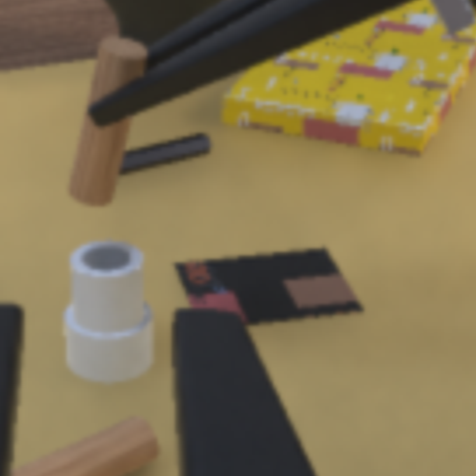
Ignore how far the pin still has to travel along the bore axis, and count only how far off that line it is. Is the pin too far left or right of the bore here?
left

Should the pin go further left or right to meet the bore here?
right

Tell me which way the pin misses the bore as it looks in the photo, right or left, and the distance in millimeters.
Left, 3.6 millimeters

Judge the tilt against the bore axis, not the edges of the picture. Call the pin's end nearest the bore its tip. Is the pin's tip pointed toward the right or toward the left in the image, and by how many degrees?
Toward the left, 13°

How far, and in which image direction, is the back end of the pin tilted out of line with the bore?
13° to the right

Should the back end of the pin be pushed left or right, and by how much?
Left, 13°

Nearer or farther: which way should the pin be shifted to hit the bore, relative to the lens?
Nearer

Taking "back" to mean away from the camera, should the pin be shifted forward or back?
forward

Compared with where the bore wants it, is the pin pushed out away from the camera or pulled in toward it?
Pushed out
